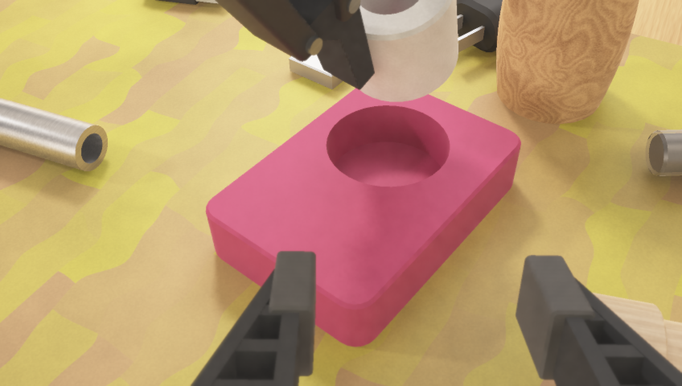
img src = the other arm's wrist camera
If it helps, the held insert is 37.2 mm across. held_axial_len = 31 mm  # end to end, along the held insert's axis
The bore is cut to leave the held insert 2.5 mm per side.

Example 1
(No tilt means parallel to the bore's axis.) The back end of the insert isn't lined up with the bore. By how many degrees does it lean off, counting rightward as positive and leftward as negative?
-8°
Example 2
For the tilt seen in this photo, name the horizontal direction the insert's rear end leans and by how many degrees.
Left, 8°
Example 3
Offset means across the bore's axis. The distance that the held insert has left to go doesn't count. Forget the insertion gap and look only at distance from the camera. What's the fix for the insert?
Move it toward the camera.
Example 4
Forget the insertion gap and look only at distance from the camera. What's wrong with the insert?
Too far from the camera.
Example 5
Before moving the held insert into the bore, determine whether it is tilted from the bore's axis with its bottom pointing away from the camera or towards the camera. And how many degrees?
Away, 19 degrees
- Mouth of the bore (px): (387, 143)
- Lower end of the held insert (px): (400, 54)
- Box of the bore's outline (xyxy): [326, 105, 449, 186]
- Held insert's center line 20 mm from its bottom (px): (394, 13)
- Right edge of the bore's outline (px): (449, 145)
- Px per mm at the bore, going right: 2.9
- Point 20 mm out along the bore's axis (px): (389, 96)
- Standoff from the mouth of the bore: 26.9 mm
